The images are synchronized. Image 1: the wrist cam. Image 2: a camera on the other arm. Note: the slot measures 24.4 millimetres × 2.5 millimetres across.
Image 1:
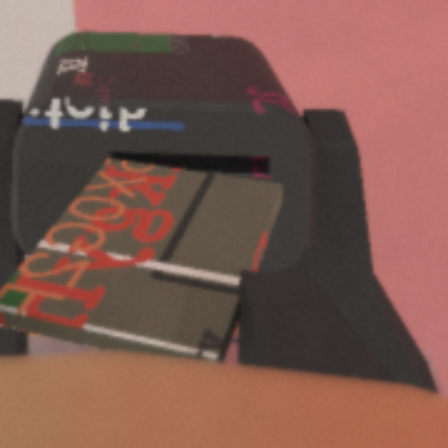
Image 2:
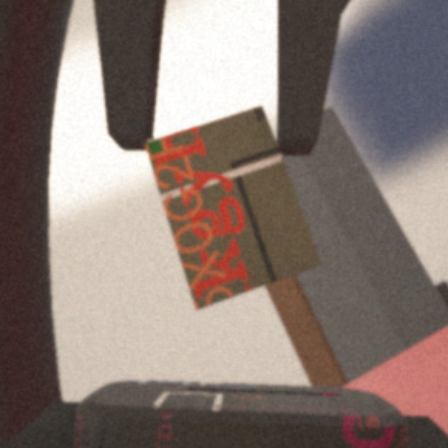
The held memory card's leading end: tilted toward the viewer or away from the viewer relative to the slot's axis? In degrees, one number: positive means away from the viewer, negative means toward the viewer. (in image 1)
-3

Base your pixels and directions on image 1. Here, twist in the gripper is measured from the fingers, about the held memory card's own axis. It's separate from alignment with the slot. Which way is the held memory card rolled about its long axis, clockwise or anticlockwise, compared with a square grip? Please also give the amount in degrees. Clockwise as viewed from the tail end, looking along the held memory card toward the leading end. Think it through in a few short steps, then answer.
Across its leading end, its midline runs from [109, 165] to [282, 190]
Square in the fingers, that would run from [109, 158] to [282, 198]
So it's rolled about 5° anticlockwise
Answer: Anticlockwise, 5°

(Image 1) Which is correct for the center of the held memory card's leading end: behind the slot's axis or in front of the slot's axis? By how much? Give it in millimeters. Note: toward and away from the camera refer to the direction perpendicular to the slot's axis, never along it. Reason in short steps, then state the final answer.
Image 1: leading end at [192, 177], slot at [190, 164]
Image 2: leading end at [259, 287], slot at [264, 391]
Let g be the gap along the axis, d the offset away from image 1's camera, and s the offset to the right in image 1
s ≈ 0.0 mm
In image 1 it looks 1.7 mm out along the axis: 0.37 g + 0.93 d = 1.7
In image 2 it looks 16.7 mm out along the axis: 0.99 g - 0.14 d + 0.04 s = 16.7
Solving: g = 16.2 mm, d = -4.6 mm
Answer: In front, 4.6 mm

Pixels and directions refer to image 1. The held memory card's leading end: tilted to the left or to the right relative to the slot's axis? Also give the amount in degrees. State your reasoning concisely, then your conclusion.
Leading end at [192, 177]
30 mm back along its center line: [105, 326]
If it were straight, that would be at [215, 305]
The difference has a component of 113.5 px to the left
At about 10.23 px/mm, that's 113.5 / 10.23 = 11.1 mm
Its tail end leans asin(11.1 / 30) = 22° that way, so its leading end points to the right
Answer: Right, 22°

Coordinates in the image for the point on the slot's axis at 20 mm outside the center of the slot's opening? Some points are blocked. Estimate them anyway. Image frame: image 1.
[201, 226]

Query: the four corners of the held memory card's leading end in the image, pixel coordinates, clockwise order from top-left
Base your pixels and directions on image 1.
[108, 158], [282, 183], [283, 198], [109, 172]

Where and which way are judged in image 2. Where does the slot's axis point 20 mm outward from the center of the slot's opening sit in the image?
[266, 263]

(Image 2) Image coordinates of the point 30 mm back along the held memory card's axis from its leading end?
[206, 133]

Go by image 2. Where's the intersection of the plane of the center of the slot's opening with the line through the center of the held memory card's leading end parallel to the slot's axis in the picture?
[258, 387]

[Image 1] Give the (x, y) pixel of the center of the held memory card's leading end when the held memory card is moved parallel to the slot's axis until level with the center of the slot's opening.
[184, 134]
